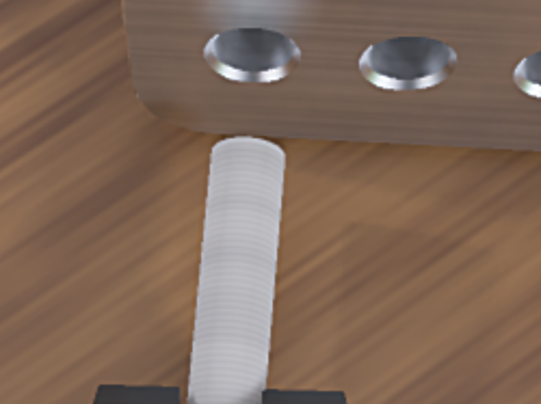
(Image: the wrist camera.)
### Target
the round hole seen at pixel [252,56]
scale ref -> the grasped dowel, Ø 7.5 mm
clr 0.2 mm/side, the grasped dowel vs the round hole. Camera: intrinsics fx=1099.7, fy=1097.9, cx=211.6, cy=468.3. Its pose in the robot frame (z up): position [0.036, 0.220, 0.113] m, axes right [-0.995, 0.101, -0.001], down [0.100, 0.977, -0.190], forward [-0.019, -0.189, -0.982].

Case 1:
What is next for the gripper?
Move the grasped dowel 7 mm closer to the camera. Then guide it straight in.

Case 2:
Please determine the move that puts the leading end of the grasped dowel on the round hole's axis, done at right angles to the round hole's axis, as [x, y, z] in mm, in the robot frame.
[0.2, 0.0, 7.3]

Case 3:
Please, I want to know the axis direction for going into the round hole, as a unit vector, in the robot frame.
[-0.16, -0.99, 0.00]

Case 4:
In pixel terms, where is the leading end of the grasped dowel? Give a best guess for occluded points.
(248, 155)

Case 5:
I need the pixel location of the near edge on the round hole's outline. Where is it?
(253, 32)

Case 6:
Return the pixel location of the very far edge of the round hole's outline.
(251, 78)

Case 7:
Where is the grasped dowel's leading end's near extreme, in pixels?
(249, 137)

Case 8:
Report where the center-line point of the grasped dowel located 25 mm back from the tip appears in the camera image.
(226, 393)

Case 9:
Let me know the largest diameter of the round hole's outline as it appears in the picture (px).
82 px

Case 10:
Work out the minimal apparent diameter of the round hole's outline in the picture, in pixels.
46 px

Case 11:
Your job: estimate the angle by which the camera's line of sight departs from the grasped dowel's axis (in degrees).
63°

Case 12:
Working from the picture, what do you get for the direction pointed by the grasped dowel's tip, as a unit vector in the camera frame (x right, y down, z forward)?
[0.09, -0.98, 0.19]

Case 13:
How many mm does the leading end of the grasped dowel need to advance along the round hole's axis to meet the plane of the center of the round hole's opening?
7 mm

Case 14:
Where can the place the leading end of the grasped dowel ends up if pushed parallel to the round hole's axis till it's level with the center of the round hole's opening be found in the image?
(251, 96)

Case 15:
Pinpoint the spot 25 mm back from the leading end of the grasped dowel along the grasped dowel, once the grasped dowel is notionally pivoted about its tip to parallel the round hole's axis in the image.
(235, 393)
